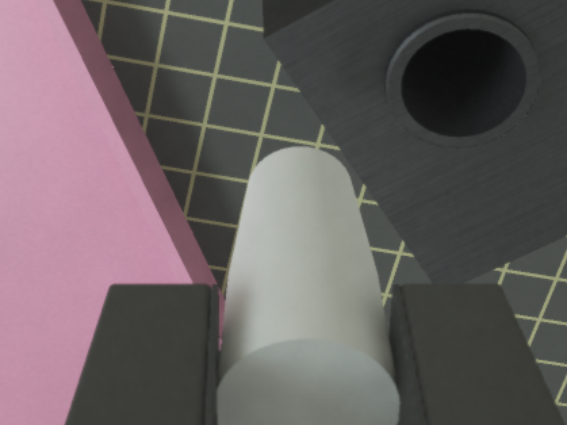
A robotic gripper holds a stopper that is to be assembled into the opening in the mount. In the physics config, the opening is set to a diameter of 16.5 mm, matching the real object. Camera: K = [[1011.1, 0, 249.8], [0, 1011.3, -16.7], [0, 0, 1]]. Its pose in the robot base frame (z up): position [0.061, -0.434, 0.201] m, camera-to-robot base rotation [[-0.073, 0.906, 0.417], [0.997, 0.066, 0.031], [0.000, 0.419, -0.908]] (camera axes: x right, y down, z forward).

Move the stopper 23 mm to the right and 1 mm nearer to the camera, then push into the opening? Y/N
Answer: Yes. It's already straight, so go ahead.

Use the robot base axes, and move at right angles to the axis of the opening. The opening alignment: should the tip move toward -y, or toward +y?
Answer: +y

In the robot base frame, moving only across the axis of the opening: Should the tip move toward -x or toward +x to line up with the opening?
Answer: -x

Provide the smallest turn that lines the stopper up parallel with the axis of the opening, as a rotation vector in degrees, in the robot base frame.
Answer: [-1, 0, 0]

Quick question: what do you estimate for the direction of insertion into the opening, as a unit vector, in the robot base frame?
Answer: [0.00, 0.00, -1.00]

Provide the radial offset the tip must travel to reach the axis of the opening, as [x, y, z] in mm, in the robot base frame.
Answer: [-8.2, 21.5, 0.0]

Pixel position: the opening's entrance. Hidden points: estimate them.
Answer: [463, 84]

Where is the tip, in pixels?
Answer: [299, 190]

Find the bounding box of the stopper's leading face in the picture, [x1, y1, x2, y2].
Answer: [248, 146, 351, 231]

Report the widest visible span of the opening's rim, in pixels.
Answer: 126 px

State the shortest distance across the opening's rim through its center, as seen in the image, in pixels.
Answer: 106 px

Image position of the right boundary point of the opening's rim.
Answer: [526, 71]

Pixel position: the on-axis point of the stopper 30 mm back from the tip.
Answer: [306, 381]

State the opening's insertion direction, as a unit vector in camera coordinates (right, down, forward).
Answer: [0.00, -0.42, 0.91]

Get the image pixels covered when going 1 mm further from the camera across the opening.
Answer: 6.5

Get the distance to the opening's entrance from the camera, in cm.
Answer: 13.7 cm

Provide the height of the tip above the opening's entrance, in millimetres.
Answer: 14 mm

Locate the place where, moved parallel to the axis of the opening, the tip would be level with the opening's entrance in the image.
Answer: [295, 127]
